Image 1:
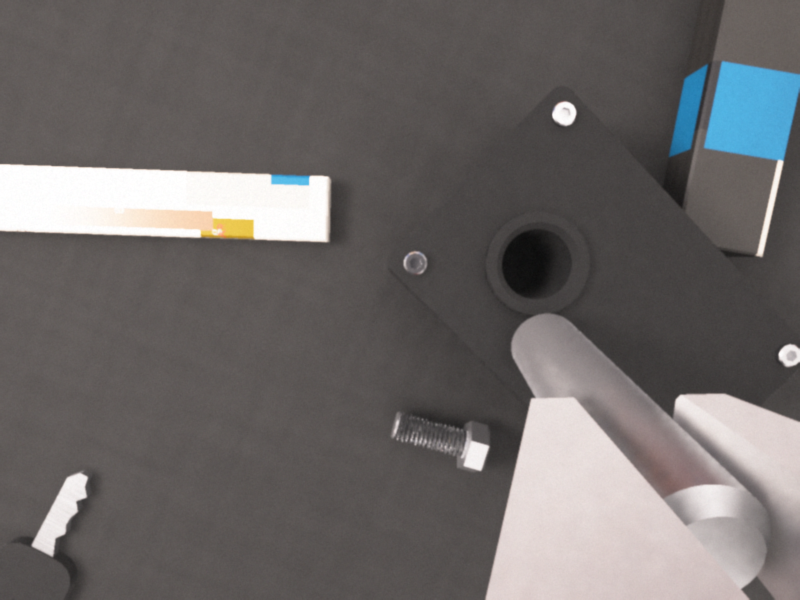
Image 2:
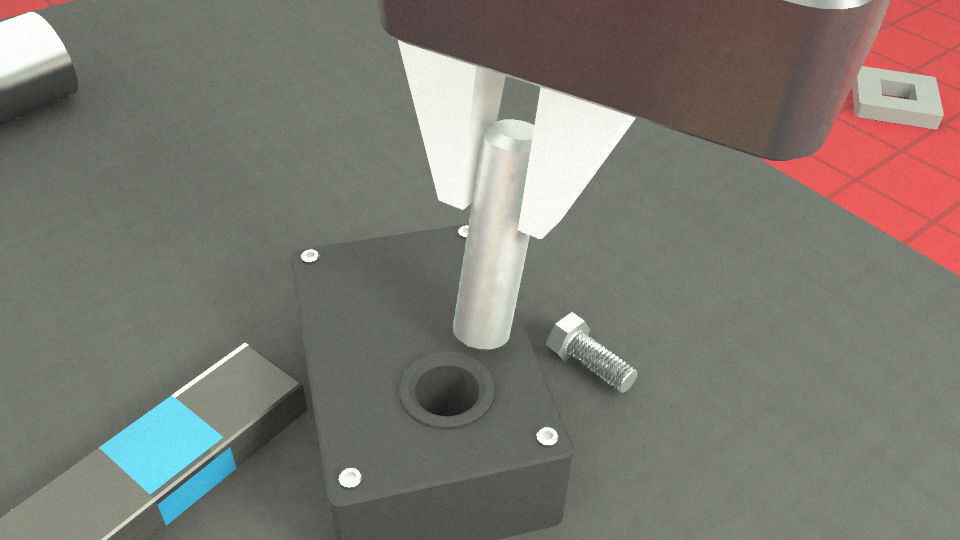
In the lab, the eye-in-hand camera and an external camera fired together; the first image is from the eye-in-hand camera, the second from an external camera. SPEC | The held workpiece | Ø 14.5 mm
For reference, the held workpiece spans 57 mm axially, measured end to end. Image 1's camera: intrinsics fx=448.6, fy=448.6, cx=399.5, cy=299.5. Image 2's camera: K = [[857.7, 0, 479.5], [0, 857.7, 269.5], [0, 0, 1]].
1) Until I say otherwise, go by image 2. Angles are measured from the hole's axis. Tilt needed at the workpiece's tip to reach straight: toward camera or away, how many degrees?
Away, 10°
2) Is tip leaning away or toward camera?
toward
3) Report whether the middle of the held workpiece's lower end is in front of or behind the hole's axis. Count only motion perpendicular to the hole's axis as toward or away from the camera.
Behind
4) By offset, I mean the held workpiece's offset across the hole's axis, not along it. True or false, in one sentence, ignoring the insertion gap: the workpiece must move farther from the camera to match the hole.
False, it must not move farther from the camera.
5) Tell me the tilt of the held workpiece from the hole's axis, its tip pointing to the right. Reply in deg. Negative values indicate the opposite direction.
-7
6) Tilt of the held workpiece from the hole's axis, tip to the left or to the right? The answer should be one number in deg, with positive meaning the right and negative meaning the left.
-7
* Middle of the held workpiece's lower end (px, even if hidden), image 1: (542, 341)
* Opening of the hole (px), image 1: (538, 264)
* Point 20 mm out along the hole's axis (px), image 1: (575, 265)
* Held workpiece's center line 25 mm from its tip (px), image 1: (585, 397)
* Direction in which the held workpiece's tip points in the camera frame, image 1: [0.01, -0.29, 0.96]
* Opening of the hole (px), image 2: (447, 386)
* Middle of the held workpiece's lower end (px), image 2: (480, 337)
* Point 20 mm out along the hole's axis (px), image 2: (446, 329)
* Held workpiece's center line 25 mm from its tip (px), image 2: (494, 254)
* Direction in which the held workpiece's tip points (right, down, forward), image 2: [-0.14, 0.83, 0.54]
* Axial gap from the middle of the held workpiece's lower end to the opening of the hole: 1.2 mm
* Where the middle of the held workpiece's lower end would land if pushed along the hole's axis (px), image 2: (480, 340)
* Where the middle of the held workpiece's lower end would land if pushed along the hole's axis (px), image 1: (540, 340)
